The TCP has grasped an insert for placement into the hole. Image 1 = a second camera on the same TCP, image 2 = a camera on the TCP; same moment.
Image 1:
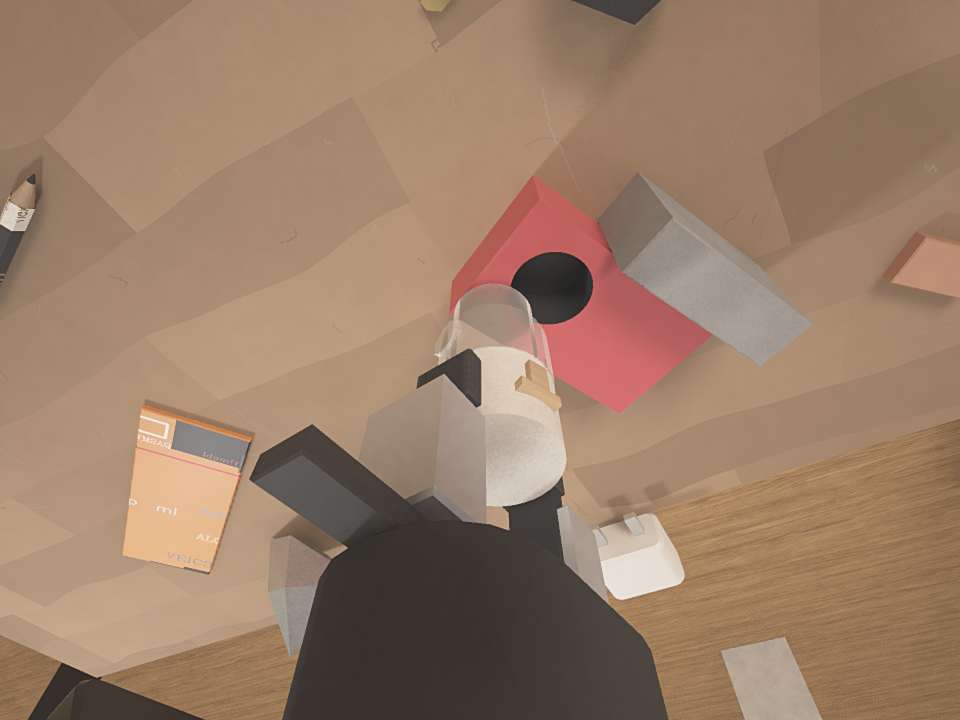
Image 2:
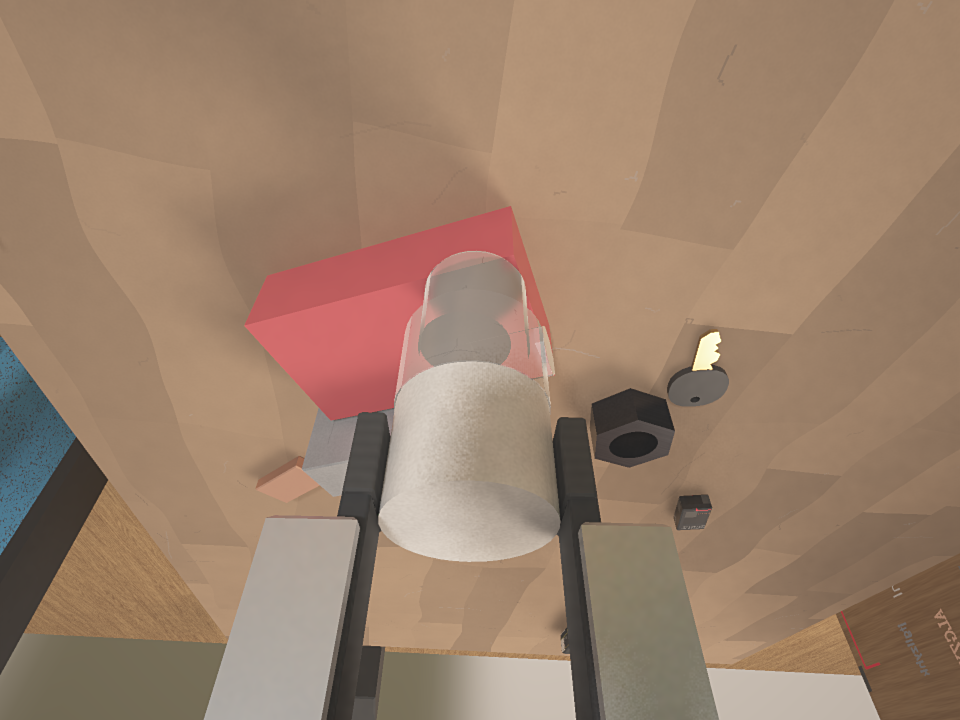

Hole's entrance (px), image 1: (551, 289)
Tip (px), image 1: (492, 316)
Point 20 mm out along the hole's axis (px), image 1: (558, 319)
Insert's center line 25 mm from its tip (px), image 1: (494, 356)
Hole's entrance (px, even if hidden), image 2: (465, 345)
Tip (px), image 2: (475, 290)
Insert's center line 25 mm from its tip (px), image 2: (473, 352)
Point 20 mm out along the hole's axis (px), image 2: (463, 394)
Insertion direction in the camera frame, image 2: [0.01, -0.74, 0.68]
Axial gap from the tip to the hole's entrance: 0 mm
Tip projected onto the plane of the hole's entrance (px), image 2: (475, 289)
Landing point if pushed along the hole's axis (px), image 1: (492, 315)

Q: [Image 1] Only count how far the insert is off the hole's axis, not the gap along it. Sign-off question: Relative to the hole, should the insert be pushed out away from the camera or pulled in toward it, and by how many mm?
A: In toward the camera, 8 mm

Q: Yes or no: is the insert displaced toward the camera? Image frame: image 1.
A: No

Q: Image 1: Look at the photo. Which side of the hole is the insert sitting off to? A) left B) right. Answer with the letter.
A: A

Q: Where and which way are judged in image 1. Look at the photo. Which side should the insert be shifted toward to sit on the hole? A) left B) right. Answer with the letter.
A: B

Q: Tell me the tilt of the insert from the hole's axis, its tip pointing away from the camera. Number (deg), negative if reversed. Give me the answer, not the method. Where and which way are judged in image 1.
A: 0.0

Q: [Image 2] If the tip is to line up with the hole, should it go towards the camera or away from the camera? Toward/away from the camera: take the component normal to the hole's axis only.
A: Away

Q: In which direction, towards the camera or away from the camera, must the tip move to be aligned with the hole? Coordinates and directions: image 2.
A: Away

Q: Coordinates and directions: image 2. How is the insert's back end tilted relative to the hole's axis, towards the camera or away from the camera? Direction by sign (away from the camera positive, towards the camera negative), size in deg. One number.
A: 0.0
